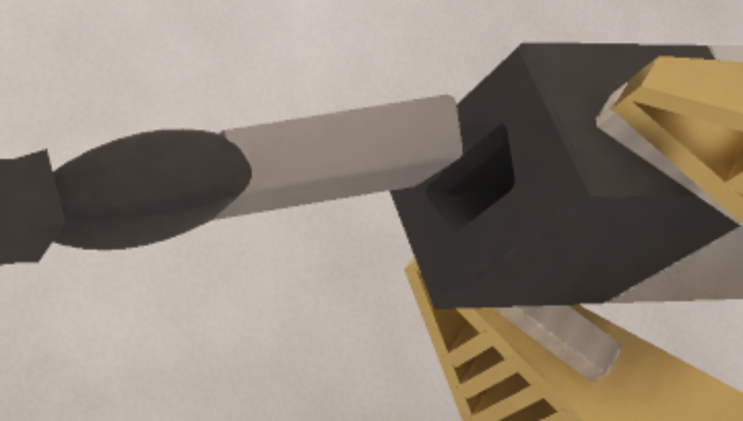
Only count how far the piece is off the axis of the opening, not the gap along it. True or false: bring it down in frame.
True
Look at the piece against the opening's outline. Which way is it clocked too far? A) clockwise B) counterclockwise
A
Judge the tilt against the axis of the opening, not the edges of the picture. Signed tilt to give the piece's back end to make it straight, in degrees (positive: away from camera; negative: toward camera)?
-5°
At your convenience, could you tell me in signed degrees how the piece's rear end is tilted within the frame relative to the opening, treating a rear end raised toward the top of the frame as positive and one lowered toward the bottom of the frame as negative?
-9°
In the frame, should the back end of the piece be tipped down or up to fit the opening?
up
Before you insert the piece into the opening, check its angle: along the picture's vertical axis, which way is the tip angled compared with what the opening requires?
Up
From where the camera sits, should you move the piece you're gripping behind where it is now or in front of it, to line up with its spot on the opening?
In front
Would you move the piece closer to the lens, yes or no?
Yes
